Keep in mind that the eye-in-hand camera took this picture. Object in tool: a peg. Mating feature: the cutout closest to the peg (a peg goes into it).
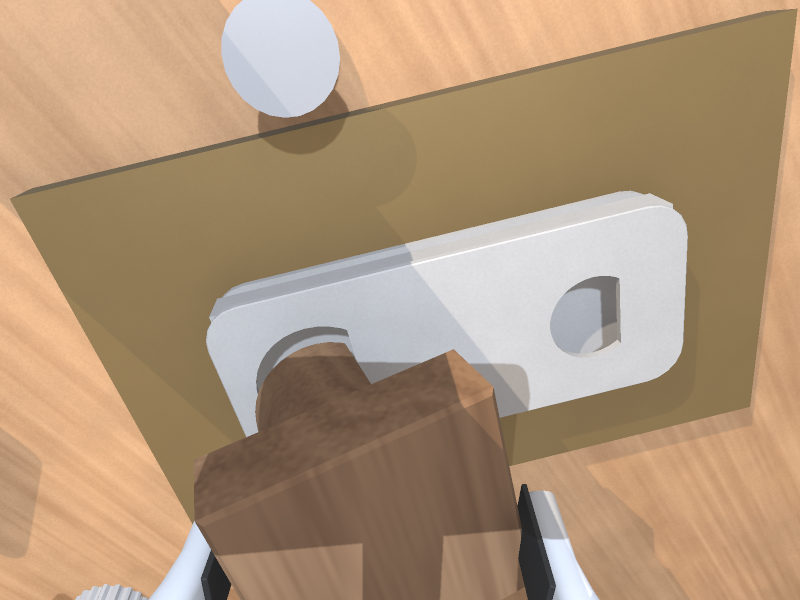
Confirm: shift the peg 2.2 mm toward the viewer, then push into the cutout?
No. Tilt the peg's rear end 13 deg to the left and 6 deg away from the viewer, pivoting on its leading end. Then make that move, and slide it straight in.
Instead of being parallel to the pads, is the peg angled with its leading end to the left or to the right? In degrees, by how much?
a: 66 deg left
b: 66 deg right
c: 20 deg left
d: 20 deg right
c
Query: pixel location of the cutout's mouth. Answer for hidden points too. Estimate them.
[323, 384]
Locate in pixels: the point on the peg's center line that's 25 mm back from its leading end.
[346, 453]
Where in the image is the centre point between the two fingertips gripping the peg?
[381, 505]
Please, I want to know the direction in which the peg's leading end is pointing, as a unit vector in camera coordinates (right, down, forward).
[-0.34, -0.35, 0.87]
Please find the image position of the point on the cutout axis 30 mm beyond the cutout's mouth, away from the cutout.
[322, 451]
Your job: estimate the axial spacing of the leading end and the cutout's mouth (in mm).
7.0
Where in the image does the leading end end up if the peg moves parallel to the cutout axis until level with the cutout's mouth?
[325, 390]
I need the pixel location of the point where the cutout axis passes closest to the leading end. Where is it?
[323, 398]
